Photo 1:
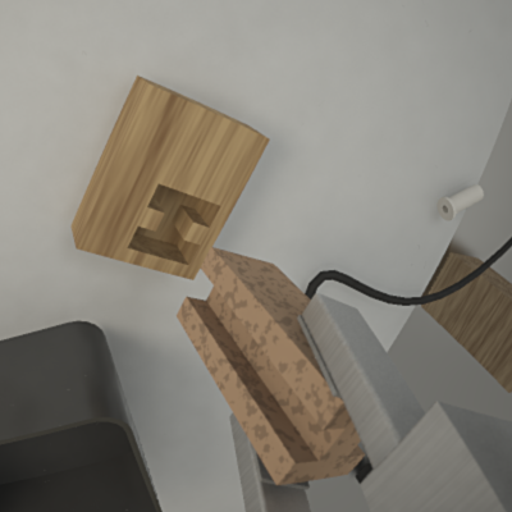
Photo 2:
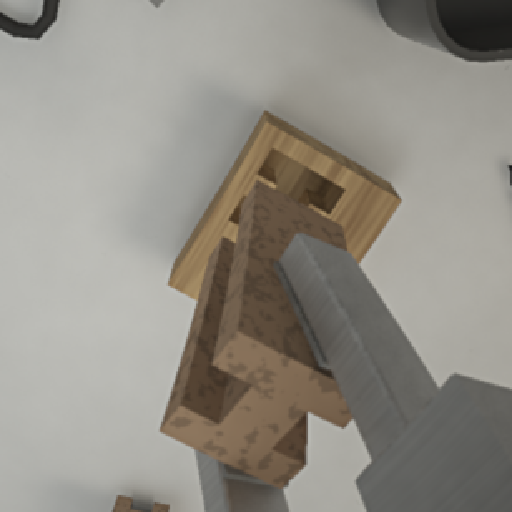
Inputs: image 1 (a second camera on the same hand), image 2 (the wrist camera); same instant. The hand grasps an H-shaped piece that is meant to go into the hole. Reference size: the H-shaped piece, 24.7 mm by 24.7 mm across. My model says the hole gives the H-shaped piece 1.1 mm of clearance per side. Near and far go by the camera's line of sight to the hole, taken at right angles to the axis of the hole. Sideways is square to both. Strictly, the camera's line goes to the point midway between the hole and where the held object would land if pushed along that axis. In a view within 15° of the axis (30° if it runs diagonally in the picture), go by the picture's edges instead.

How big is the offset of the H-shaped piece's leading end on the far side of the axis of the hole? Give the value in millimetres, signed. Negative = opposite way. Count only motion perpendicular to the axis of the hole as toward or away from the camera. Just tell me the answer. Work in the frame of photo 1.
+5.6

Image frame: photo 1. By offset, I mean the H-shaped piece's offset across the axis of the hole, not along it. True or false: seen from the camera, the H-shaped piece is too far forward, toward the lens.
False

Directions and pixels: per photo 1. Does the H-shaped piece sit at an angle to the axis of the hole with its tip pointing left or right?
Left

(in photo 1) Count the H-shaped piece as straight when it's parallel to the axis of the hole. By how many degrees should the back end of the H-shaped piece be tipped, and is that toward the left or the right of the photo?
3°, toward the left.
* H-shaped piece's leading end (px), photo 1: (226, 289)
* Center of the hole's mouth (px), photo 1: (174, 226)
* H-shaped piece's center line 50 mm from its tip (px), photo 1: (313, 400)
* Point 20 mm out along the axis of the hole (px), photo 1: (192, 255)
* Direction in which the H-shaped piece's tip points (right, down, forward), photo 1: [-0.28, -0.41, 0.87]
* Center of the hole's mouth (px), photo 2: (287, 205)
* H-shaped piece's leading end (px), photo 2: (274, 243)
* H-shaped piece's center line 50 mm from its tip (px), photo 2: (267, 365)
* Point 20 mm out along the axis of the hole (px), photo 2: (290, 230)
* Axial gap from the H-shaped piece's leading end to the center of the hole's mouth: 37.0 mm
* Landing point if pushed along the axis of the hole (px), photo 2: (270, 193)
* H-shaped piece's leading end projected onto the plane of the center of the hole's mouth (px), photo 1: (188, 232)

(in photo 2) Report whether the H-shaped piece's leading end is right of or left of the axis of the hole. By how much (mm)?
Left, 4.5 mm

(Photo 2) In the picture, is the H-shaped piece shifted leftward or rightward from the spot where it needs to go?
It's shifted leftward.
